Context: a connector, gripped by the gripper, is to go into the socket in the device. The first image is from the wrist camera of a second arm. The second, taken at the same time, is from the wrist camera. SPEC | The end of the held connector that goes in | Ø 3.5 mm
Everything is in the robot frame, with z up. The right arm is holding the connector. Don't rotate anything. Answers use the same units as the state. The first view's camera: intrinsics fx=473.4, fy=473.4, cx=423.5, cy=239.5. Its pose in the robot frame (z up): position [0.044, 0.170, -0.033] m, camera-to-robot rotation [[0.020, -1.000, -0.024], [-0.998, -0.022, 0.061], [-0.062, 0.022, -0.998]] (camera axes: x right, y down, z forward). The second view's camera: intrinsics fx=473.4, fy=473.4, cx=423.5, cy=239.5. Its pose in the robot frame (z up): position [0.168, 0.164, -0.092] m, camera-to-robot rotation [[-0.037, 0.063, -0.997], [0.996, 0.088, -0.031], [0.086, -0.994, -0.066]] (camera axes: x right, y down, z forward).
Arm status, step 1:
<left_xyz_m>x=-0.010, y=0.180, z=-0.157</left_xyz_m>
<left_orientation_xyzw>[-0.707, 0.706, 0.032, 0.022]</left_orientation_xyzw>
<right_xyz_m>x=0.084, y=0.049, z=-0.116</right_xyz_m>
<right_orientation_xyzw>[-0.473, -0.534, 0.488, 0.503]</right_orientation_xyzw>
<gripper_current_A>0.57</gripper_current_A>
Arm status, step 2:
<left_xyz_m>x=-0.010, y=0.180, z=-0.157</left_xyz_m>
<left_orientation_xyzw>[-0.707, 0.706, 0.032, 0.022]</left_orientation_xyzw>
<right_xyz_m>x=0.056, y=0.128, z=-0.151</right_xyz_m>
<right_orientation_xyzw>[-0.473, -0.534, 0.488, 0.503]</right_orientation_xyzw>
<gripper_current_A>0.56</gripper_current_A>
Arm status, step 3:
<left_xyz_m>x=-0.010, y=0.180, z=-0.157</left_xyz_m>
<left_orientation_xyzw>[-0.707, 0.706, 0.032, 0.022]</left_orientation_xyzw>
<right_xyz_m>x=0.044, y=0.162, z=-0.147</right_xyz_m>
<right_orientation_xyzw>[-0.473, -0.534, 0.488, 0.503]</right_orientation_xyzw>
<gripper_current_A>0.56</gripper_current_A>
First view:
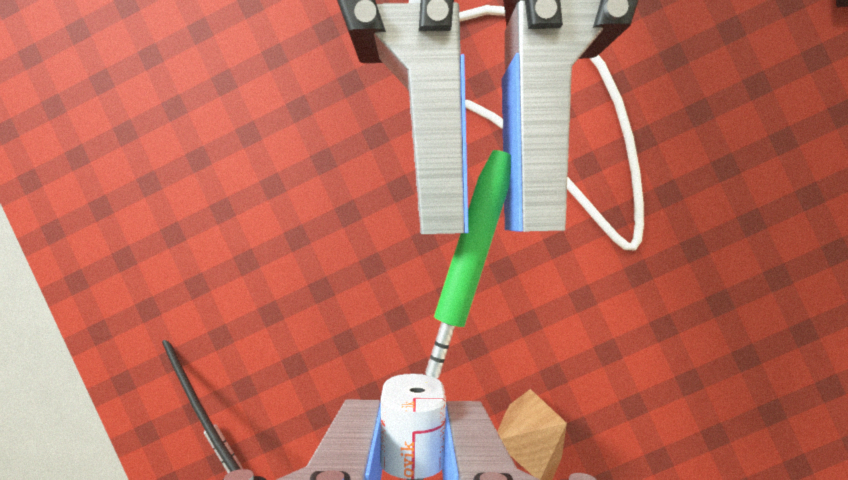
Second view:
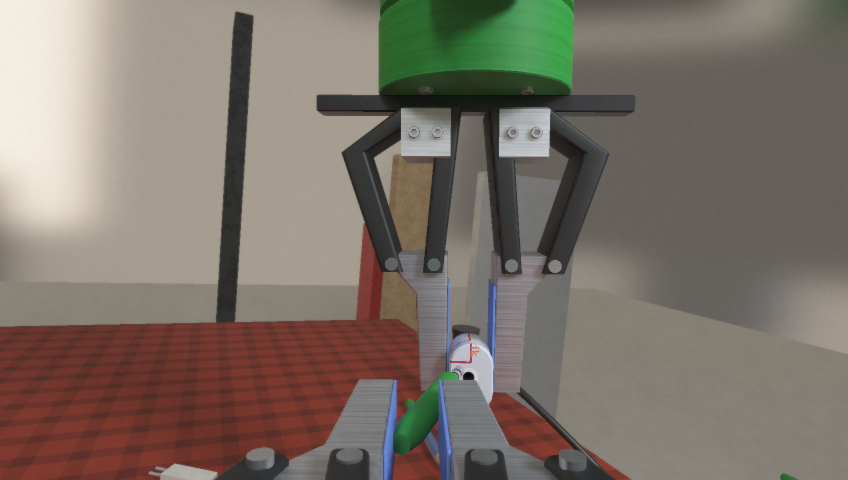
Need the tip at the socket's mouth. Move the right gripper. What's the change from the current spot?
x=-0.005, y=0.004, z=-0.004
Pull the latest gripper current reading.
0.56 A
